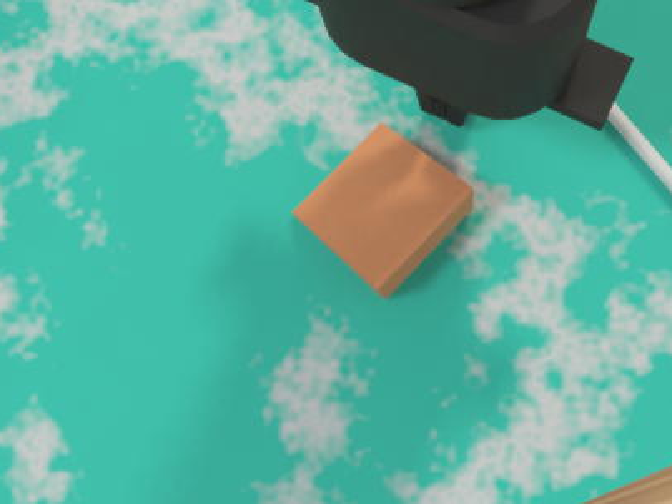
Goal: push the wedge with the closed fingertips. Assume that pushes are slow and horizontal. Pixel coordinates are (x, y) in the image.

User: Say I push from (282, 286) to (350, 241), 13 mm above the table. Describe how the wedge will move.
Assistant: It slides along with almost no turn.
